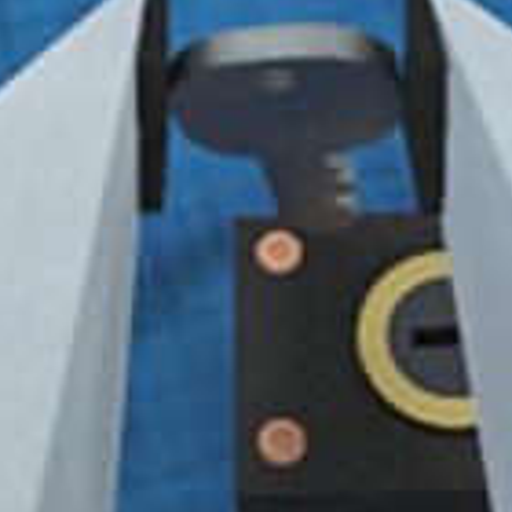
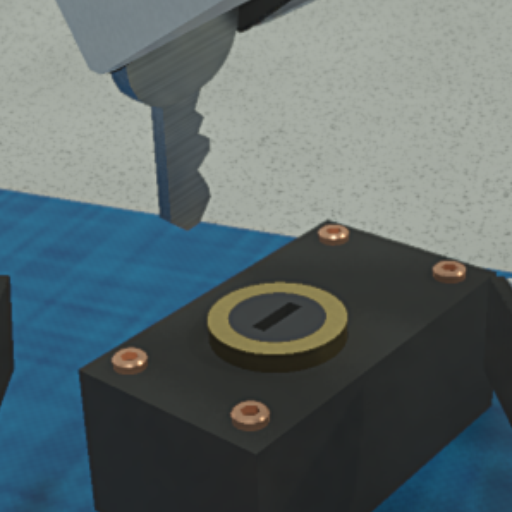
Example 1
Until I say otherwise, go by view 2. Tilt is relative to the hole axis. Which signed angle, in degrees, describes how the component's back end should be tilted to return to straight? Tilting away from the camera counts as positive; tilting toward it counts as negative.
+8°
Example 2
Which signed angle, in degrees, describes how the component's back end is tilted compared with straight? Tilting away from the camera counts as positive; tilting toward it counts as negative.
-8°
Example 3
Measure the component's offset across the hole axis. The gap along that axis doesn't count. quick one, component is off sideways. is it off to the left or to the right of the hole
to the left
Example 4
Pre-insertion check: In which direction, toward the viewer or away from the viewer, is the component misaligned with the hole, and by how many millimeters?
Toward the viewer, 6.9 mm
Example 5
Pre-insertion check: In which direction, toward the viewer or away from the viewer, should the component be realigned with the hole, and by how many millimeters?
Away from the viewer, 6.9 mm
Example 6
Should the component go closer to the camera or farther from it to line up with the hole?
Farther
